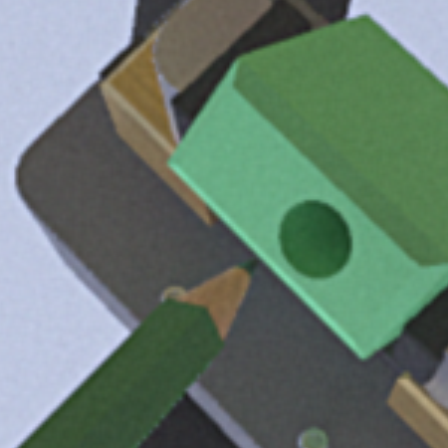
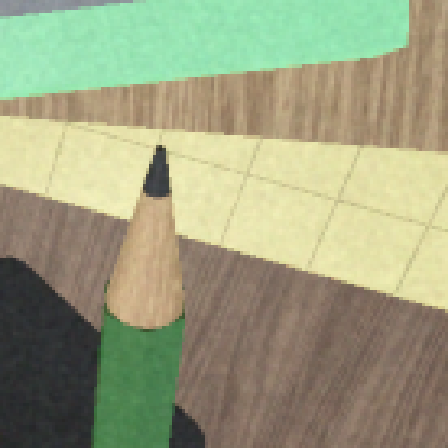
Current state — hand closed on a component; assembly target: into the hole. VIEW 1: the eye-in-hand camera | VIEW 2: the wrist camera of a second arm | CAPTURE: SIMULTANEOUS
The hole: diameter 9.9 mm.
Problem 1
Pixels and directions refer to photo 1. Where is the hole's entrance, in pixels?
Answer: (314, 240)
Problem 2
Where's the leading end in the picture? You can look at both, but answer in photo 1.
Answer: (254, 261)
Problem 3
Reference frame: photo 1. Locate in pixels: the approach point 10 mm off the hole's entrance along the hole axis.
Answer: (272, 263)
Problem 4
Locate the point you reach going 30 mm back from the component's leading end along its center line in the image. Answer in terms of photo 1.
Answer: (141, 381)
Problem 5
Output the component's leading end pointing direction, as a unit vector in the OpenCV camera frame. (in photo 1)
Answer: [0.53, -0.50, 0.68]
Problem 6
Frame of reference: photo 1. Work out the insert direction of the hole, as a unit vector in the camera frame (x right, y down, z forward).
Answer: [0.66, -0.37, 0.66]
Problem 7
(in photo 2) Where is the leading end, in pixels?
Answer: (161, 148)
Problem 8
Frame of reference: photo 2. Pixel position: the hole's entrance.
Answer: (130, 44)
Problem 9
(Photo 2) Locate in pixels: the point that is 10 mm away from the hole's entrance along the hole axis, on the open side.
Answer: (142, 134)
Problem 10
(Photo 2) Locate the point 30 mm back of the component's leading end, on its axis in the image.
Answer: (136, 372)
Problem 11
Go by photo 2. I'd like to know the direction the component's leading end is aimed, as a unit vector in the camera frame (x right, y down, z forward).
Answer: [0.03, -0.82, -0.57]
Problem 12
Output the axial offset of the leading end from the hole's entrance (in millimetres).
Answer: 11.2 mm
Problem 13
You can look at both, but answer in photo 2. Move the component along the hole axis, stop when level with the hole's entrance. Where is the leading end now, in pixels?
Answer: (148, 47)
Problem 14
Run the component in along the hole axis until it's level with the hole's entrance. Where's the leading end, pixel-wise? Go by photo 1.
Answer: (302, 236)
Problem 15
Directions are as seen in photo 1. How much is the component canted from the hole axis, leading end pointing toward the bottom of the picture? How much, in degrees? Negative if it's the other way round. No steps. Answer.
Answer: -10
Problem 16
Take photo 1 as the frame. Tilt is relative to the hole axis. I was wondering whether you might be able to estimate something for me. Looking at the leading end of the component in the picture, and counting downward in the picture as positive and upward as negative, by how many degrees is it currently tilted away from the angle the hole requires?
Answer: -10°
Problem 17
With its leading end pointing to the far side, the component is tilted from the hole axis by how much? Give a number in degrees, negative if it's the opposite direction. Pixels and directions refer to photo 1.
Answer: 3
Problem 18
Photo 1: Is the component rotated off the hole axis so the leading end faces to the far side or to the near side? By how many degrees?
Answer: Far side, 3 degrees
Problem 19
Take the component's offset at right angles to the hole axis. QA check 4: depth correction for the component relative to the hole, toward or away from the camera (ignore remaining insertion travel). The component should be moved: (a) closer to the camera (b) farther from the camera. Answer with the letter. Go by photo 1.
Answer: a
